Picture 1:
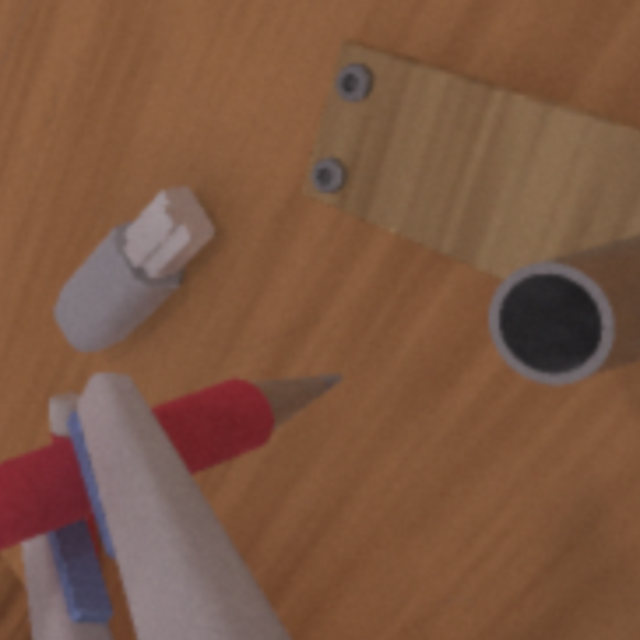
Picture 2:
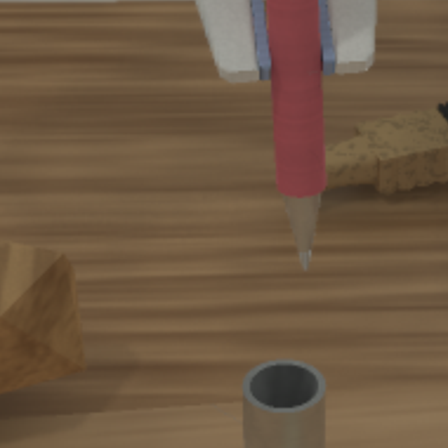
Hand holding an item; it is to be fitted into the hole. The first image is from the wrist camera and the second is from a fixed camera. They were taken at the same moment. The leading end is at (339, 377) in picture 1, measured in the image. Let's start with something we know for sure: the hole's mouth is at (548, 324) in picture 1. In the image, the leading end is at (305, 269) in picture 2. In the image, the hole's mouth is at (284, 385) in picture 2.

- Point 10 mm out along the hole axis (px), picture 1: (493, 340)
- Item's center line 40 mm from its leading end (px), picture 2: (295, 68)
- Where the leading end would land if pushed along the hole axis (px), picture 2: (305, 397)
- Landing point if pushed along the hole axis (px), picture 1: (507, 326)
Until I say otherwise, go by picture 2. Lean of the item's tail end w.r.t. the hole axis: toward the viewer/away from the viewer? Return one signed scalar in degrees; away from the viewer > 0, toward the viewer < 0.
4
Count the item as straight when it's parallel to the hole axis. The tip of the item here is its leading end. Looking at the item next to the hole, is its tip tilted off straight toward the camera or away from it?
Its tip is tilted off toward the camera.
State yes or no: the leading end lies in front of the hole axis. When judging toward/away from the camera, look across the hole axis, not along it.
Yes
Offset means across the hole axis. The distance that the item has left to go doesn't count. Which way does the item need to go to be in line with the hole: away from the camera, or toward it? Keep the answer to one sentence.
It needs to go away from the camera.
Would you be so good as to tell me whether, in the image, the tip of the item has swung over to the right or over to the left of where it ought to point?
It has swung 2° over to the right.
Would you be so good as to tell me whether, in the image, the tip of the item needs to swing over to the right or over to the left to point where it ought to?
It needs to swing 2° over to the left.
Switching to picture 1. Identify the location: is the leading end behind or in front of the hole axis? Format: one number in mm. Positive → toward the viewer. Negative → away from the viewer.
-5.2
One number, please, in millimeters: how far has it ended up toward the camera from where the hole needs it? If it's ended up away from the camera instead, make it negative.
-5.2 mm
